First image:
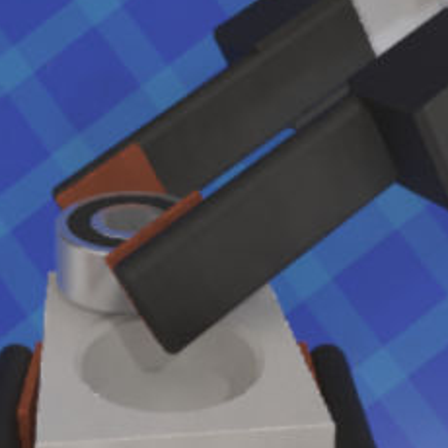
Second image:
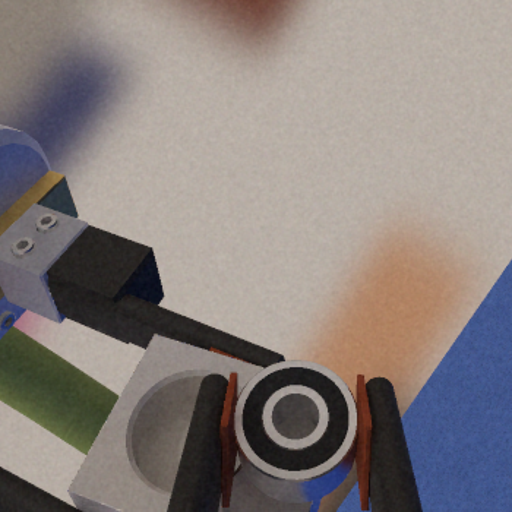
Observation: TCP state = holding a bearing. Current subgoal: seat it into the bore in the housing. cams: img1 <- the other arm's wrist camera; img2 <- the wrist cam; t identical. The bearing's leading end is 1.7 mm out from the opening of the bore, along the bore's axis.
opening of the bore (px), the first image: (169, 354)
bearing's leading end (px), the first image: (130, 273)
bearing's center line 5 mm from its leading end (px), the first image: (130, 240)
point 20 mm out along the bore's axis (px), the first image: (168, 195)
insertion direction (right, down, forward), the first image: [0.00, 0.98, 0.19]
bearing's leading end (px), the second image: (297, 438)
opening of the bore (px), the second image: (191, 428)
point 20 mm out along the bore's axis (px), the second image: (178, 368)
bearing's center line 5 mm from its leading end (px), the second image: (296, 424)
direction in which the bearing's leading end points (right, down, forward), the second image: [0.04, 0.76, 0.65]
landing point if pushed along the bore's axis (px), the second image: (296, 443)
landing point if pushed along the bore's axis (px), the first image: (131, 284)
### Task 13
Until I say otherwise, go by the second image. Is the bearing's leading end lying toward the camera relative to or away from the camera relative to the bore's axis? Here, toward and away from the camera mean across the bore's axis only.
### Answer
toward
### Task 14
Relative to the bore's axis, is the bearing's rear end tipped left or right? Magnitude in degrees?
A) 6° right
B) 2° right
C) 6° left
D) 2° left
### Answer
D
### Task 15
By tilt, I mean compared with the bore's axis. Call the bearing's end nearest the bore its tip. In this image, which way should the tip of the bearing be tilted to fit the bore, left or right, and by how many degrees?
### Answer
Left, 2 degrees
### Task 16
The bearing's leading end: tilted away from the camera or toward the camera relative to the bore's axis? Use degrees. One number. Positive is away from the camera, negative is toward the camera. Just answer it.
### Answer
-1
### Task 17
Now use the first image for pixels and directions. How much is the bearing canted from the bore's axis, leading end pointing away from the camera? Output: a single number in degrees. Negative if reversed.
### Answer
2
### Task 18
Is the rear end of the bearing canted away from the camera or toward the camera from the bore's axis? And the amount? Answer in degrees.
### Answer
2° toward
